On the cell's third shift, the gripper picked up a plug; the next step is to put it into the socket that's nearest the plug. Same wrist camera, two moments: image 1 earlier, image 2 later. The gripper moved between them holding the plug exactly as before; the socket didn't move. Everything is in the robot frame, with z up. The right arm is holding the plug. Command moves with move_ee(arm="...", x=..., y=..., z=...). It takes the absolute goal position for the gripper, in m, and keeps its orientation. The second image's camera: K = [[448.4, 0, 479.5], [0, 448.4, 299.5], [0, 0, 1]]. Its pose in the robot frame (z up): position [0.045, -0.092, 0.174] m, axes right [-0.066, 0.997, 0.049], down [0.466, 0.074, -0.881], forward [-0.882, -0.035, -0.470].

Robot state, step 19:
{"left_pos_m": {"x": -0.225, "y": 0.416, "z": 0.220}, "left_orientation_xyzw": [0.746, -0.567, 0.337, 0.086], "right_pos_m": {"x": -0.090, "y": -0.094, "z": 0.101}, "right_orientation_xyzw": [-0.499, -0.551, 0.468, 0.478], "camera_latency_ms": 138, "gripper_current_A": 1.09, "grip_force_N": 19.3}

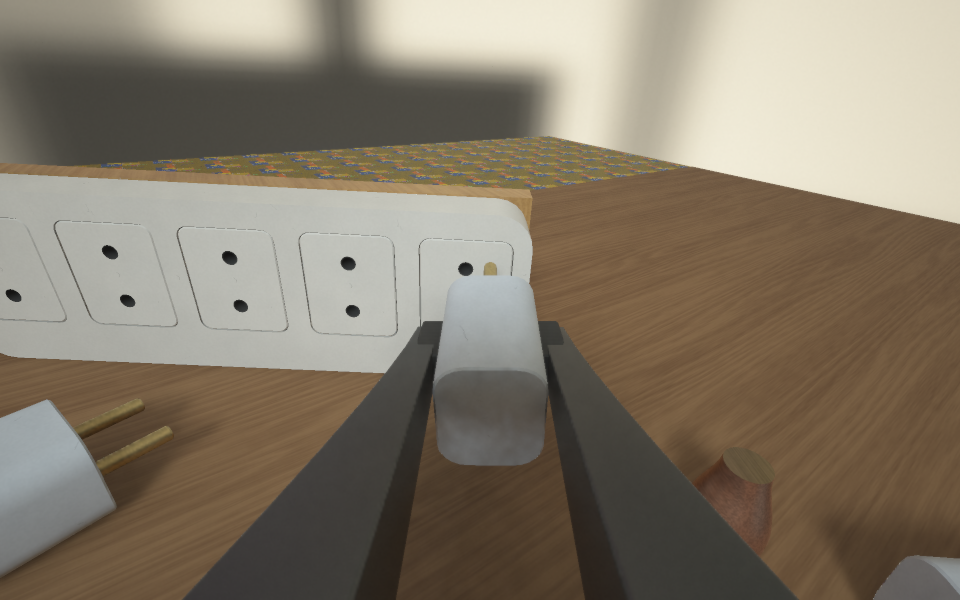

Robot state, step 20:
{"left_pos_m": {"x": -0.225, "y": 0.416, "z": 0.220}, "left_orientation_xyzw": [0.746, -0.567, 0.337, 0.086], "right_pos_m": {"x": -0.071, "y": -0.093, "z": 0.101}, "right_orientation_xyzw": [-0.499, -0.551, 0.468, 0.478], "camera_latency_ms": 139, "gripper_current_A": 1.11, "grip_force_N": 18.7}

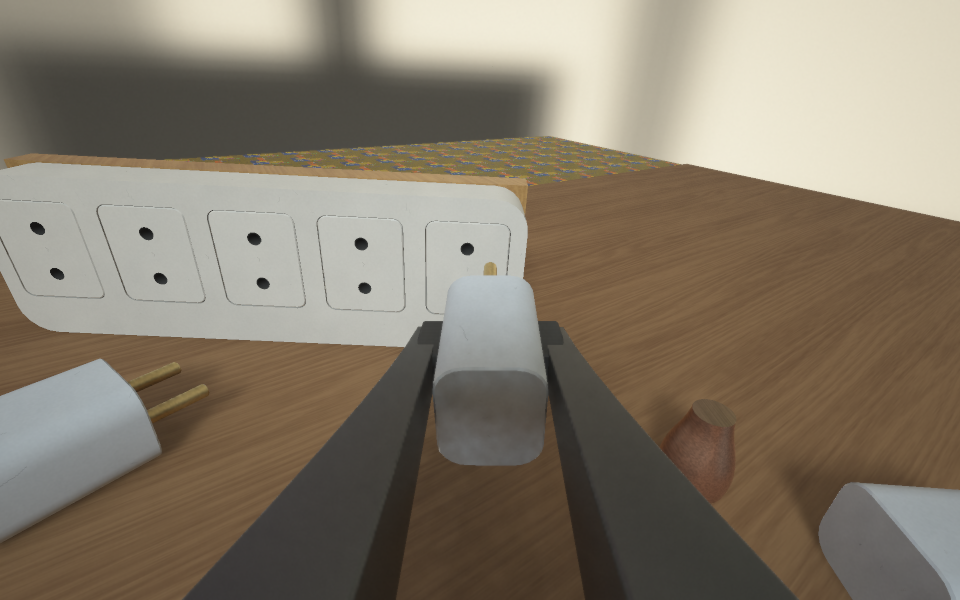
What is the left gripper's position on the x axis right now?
-0.225 m

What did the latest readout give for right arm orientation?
[-0.499, -0.551, 0.468, 0.478]
